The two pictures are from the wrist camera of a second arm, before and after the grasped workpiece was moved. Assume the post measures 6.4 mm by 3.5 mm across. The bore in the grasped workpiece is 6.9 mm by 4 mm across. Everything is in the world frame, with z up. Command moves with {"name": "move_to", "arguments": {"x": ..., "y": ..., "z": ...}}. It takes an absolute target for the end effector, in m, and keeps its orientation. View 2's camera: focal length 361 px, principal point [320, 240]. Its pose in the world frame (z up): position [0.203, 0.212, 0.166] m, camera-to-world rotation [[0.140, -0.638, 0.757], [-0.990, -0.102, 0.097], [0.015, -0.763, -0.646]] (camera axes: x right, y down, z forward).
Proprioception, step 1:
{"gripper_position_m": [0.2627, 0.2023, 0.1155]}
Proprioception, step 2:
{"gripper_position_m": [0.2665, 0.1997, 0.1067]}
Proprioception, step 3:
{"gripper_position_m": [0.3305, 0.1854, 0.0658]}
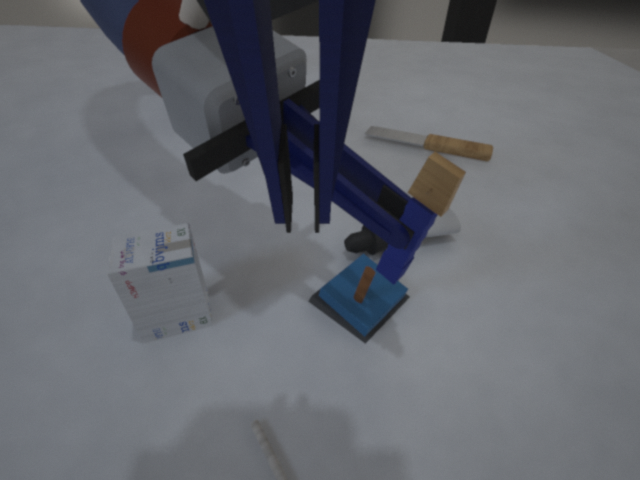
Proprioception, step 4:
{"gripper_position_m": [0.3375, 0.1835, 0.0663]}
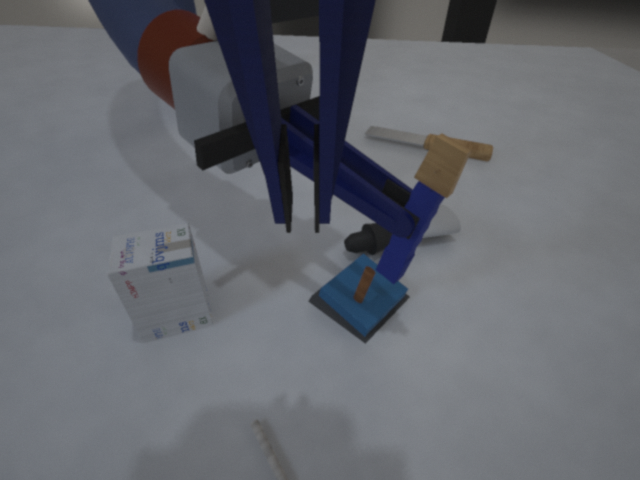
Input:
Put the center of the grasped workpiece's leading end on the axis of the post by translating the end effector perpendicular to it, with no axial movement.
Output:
{"name": "move_to", "arguments": {"x": 0.3366, "y": 0.1937, "z": 0.0678}}
